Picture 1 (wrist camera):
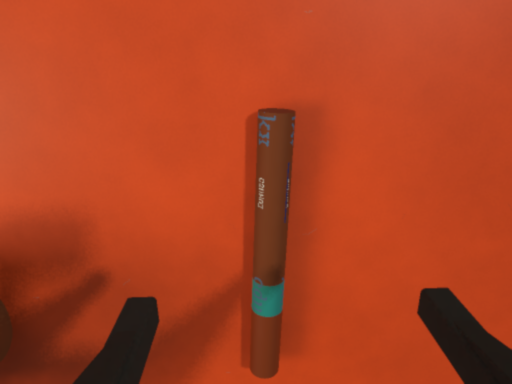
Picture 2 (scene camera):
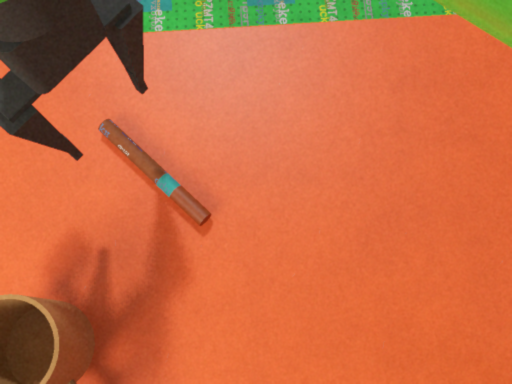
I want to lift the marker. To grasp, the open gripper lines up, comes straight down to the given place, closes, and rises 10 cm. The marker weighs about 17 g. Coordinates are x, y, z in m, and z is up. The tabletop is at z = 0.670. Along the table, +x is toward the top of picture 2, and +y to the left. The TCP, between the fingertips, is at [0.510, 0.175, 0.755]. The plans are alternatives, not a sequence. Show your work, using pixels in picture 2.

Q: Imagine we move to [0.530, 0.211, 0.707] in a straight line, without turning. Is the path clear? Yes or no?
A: Path of the gripper's tip: [110, 121] to [87, 120]
Height above the table: 0.085 m to 0.037 m
Nothing is in the way.
Answer: Yes

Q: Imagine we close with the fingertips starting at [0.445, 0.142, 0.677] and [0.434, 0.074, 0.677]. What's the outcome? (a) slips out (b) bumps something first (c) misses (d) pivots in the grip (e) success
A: Open fingertips: [162, 217] and [234, 228]
Their height above the table: 0.007 m
Way in: clear.
The fingers overlap it by 0.009 m from their tips.
They meet a corner or a slope.
That's too steep for friction to hold.
Answer: a

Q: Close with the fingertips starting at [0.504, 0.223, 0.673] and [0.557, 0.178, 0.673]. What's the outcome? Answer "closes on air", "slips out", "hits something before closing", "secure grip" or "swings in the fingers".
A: Open fingertips: [83, 158] and [132, 109]
Their height above the table: 0.003 m
Way in: clear.
The fingers overlap it by 0.013 m from their tips.
Width at the pads: 0.015 m
Once gripped, the pads press on it head-on.
Weight: about 17 g
Center of mass: [154, 171], 0.064 m horizontally from the middle of where it's gripped
The pads can hold that.
Answer: secure grip

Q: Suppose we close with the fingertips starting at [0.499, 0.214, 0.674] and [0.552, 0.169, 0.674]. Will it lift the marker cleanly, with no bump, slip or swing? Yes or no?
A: Open fingertips: [92, 163] and [141, 113]
Their height above the table: 0.004 m
Way in: clear.
The fingers overlap it by 0.012 m from their tips.
Width at the pads: 0.015 m
Once gripped, the pads press on it head-on.
Weight: about 17 g
Center of mass: [154, 171], 0.053 m horizontally from the middle of where it's gripped
The pads can hold that.
Answer: Yes

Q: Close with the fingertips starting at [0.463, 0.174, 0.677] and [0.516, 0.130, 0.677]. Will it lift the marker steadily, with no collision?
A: Open fingertips: [129, 198] and [178, 146]
Their height above the table: 0.007 m
Way in: clear.
The fingers overlap it by 0.009 m from their tips.
Width at the pads: 0.015 m
Once gripped, the pads press on it head-on.
Weight: about 17 g
Center of mass: [154, 171], 0.000 m horizontally from the middle of where it's gripped
The pads can hold that.
Answer: Yes

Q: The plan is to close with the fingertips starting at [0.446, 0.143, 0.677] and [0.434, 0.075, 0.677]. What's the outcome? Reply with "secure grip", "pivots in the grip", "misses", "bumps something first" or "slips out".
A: Open fingertips: [161, 216] and [233, 228]
Their height above the table: 0.007 m
Way in: clear.
The fingers overlap it by 0.009 m from their tips.
They meet a corner or a slope.
That's too steep for friction to hold.
Answer: slips out

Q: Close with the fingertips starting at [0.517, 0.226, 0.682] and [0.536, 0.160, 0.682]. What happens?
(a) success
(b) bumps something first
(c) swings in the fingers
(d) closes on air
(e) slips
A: Open fingertips: [78, 143] and [147, 124]
Their height above the table: 0.012 m
Way in: clear.
The fingers overlap it by 0.004 m from their tips.
They meet a corner or a slope.
That's too steep for friction to hold.
Answer: e

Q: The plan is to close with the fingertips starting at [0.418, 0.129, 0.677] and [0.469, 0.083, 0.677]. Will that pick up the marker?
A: Open fingertips: [175, 245] and [225, 192]
Their height above the table: 0.007 m
Way in: clear.
The fingers overlap it by 0.009 m from their tips.
Width at the pads: 0.015 m
Once gripped, the pads press on it head-on.
Weight: about 17 g
Center of mass: [154, 171], 0.065 m horizontally from the middle of where it's gripped
The pads can hold that.
Answer: Yes.
